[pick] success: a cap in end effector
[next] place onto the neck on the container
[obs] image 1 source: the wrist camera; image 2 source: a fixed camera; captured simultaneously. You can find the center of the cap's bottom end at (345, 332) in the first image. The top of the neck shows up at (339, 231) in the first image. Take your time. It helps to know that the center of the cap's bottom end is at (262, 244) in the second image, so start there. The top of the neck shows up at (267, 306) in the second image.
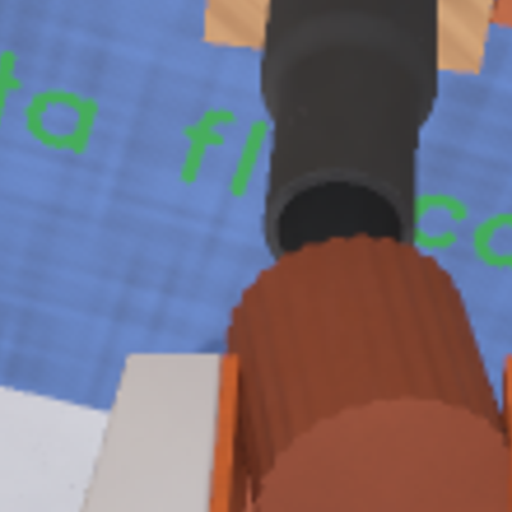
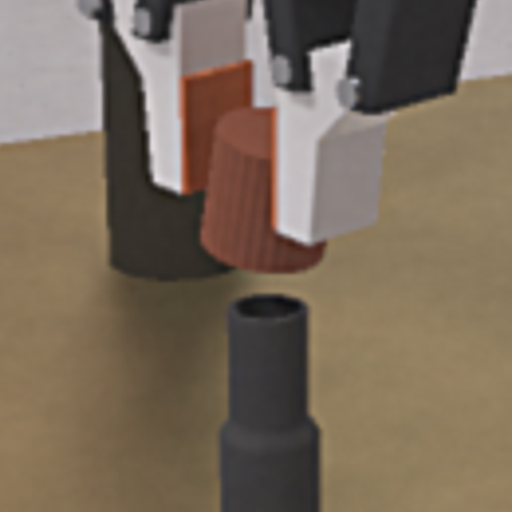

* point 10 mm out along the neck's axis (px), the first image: (335, 304)
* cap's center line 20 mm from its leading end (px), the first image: (387, 495)

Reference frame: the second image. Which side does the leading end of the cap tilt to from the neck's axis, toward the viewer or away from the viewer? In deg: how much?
away, 8 degrees

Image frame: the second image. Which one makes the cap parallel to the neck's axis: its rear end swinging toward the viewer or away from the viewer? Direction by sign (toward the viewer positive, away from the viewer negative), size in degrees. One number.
-8
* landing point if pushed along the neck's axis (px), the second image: (264, 310)
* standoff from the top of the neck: 11.7 mm

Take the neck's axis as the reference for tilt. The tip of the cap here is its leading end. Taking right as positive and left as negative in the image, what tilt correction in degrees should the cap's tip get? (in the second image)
9°

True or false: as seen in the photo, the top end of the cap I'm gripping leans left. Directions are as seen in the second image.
False
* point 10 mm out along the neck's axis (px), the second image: (266, 250)
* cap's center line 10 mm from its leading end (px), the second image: (270, 190)
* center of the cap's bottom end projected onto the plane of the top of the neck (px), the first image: (350, 246)

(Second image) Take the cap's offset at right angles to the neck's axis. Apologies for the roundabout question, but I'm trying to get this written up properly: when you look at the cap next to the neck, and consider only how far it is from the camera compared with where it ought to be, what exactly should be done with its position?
Move it farther from the camera

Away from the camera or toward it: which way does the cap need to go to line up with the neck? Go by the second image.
away
